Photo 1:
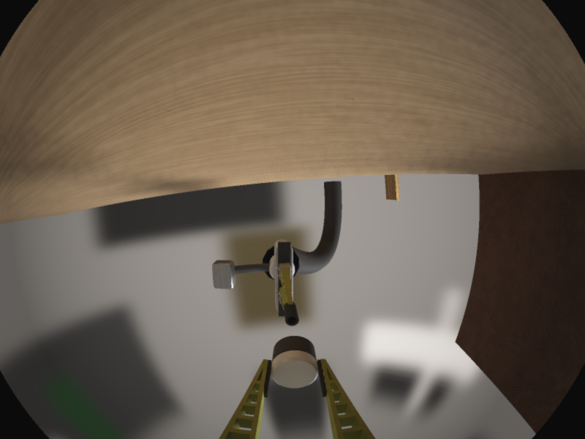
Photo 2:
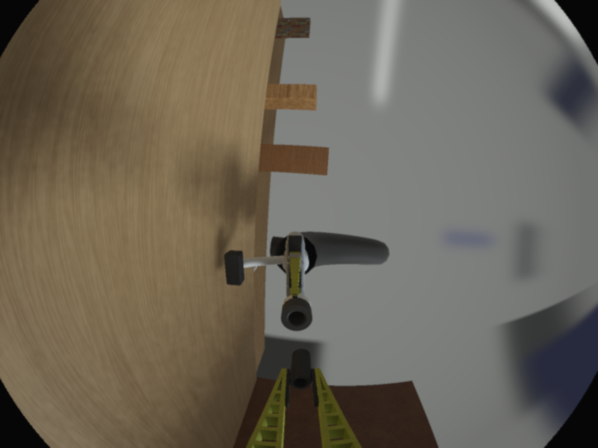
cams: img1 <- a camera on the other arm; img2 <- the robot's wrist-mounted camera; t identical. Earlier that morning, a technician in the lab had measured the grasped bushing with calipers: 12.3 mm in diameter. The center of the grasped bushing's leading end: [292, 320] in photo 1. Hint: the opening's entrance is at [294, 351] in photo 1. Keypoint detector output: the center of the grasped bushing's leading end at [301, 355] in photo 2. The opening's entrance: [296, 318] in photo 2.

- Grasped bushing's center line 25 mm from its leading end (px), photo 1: [290, 307]
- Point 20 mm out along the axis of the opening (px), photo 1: [293, 335]
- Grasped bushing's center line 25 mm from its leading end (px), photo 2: [300, 380]
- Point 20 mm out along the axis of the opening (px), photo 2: [296, 331]
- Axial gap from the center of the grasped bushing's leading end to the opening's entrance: 0.0500 m
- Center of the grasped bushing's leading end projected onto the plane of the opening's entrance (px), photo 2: [300, 317]
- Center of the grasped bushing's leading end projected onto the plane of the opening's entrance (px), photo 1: [292, 354]
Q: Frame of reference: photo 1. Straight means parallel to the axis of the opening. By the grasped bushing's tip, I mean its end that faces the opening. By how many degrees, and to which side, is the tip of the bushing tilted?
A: 4° to the right
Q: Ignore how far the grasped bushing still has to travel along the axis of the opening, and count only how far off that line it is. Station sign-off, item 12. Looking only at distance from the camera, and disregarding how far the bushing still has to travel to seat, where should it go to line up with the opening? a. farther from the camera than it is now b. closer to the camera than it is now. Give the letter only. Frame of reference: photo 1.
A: b
